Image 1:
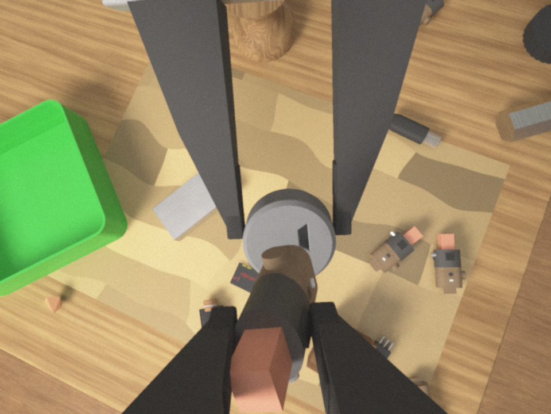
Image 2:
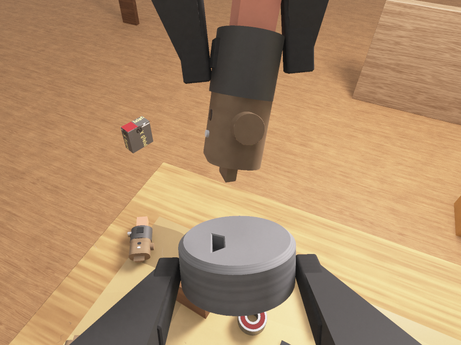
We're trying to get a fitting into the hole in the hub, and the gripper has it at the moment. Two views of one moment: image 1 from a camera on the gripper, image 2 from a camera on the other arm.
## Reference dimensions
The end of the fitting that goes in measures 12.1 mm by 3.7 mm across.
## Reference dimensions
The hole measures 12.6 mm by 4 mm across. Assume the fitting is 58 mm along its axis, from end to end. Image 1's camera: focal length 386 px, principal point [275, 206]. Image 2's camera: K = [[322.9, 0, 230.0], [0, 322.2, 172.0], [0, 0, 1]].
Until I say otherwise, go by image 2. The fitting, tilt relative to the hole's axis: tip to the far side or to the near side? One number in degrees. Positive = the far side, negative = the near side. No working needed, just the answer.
1
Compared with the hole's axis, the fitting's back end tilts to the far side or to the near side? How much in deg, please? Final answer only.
1° to the near side
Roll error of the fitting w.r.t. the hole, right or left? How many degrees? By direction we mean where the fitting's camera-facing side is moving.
9° right
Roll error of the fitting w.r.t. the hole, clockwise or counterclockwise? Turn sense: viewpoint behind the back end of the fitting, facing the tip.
Counterclockwise
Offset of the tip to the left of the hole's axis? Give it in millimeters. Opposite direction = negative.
-4
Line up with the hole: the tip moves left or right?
Left
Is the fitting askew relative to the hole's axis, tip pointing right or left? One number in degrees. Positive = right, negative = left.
-11
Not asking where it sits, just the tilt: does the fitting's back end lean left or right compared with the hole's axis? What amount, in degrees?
11° right
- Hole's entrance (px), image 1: [303, 237]
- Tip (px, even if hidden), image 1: [295, 265]
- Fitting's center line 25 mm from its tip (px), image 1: [281, 306]
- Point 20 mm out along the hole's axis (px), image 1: [305, 261]
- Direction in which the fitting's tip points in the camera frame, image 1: [0.21, -0.37, 0.90]
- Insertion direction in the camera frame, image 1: [0.03, -0.37, 0.93]
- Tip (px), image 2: [227, 177]
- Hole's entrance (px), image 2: [217, 241]
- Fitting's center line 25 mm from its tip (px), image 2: [240, 97]
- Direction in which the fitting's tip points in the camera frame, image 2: [-0.15, 0.95, 0.27]
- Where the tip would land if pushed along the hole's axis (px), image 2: [230, 241]
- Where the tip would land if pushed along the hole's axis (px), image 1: [294, 238]
